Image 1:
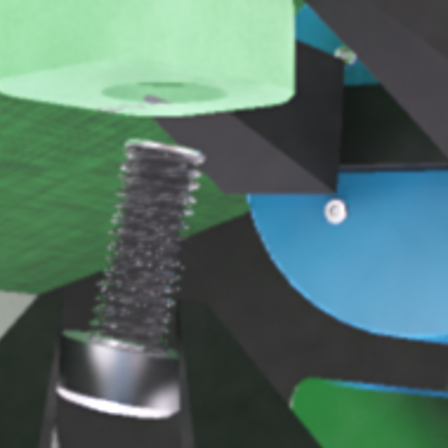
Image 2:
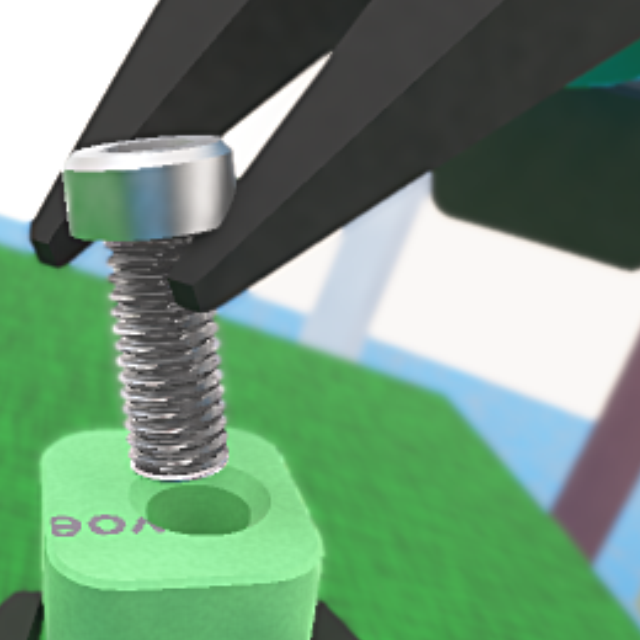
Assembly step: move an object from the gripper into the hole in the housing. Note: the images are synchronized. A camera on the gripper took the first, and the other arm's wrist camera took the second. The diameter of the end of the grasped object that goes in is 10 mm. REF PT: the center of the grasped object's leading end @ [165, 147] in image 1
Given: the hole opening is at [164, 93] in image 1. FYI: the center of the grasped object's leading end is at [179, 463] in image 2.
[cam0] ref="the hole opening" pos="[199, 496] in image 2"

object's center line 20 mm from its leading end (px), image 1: [133, 312]
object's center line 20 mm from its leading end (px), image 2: [159, 264]
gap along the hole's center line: 5.8 mm

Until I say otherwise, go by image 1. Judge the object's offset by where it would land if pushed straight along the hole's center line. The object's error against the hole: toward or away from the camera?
Away
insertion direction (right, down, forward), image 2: [-0.04, 0.89, 0.46]
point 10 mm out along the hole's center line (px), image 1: [163, 179]
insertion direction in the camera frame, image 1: [0.02, -0.99, 0.13]

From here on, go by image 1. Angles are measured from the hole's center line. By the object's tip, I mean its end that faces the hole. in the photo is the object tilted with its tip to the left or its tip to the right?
right

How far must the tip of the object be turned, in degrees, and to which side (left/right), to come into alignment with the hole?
9.8 degrees, left

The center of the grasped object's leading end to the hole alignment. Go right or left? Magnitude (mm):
0.2 mm left

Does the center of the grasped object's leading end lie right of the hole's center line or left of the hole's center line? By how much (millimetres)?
0.2 mm right
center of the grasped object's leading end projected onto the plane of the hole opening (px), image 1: [166, 99]
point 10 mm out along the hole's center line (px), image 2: [205, 410]
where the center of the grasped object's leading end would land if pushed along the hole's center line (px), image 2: [177, 514]

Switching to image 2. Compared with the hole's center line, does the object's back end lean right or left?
left

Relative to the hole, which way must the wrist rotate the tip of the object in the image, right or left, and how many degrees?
Left, 8.3 degrees
